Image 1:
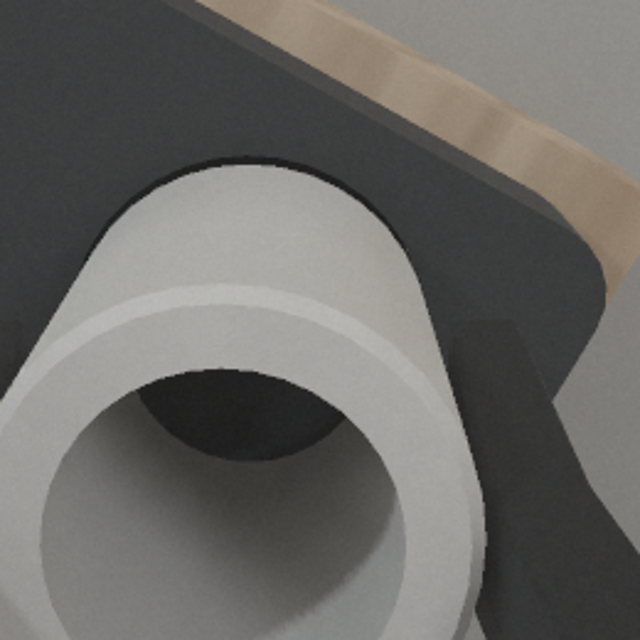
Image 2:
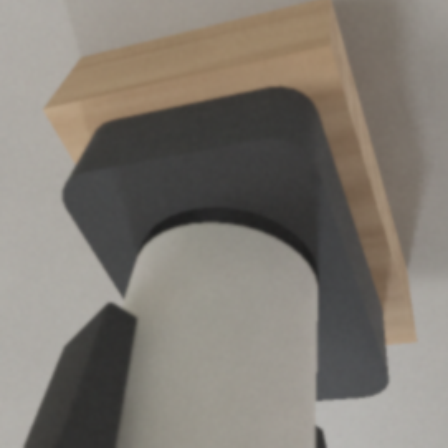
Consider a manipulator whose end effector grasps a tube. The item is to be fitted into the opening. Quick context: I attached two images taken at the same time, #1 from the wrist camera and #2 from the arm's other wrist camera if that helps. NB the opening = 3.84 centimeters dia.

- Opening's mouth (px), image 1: (248, 331)
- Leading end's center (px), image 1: (249, 341)
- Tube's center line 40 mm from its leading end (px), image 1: (228, 504)
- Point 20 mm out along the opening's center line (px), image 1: (247, 403)
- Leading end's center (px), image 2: (225, 285)
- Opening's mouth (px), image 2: (227, 274)
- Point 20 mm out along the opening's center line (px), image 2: (210, 367)
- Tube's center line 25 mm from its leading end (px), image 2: (203, 417)
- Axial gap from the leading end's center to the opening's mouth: 3.0 mm
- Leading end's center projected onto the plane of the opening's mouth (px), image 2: (227, 273)
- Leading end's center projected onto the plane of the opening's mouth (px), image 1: (249, 332)
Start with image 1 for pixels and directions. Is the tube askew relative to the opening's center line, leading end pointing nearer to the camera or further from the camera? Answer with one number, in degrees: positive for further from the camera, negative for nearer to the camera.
+2
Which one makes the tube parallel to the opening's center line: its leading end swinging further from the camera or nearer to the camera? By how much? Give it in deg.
Nearer, 2°
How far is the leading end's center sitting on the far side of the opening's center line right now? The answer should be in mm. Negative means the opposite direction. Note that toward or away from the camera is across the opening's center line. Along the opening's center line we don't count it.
+0.1
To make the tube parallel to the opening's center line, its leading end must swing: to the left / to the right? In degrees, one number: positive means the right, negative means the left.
-2
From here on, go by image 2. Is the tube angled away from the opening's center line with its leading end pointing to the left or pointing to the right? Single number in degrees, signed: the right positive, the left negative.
-1
